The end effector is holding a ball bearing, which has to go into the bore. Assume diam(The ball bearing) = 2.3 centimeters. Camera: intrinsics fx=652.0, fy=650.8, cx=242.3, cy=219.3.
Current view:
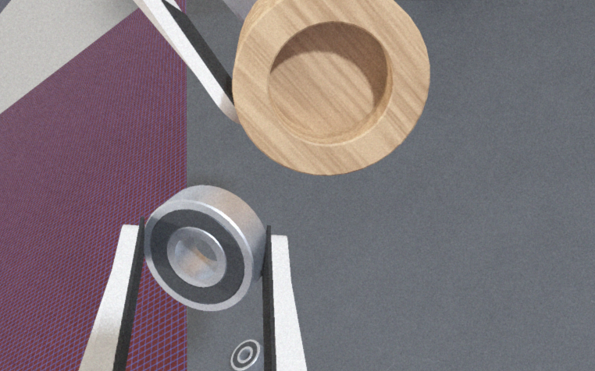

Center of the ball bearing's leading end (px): (213, 240)
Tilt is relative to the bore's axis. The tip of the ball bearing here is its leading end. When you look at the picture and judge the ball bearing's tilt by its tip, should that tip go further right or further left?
The tip should go further left.
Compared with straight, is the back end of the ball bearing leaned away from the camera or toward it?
Toward the camera
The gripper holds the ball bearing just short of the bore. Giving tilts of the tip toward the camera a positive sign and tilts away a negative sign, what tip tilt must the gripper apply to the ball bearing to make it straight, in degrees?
+3°
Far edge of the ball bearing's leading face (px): (215, 291)
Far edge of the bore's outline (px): (328, 144)
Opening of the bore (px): (330, 86)
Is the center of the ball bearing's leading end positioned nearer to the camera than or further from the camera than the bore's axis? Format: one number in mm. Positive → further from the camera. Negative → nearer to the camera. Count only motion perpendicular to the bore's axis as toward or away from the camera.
26.2
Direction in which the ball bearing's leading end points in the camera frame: [0.40, -0.40, 0.82]
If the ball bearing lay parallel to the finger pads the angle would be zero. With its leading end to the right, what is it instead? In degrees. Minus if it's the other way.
25
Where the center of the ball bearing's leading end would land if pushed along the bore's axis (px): (217, 211)
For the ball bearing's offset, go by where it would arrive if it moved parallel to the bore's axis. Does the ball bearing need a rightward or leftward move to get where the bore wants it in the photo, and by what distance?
Rightward, 22.8 mm
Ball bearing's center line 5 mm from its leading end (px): (201, 252)
